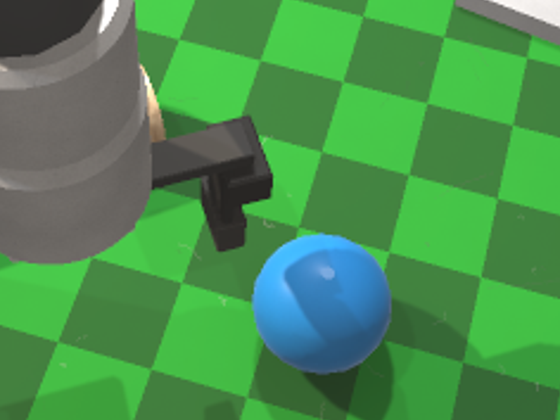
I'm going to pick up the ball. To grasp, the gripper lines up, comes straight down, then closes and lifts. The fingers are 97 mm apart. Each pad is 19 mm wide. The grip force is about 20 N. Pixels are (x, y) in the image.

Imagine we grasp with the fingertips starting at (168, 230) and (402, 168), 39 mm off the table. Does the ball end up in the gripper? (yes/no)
no
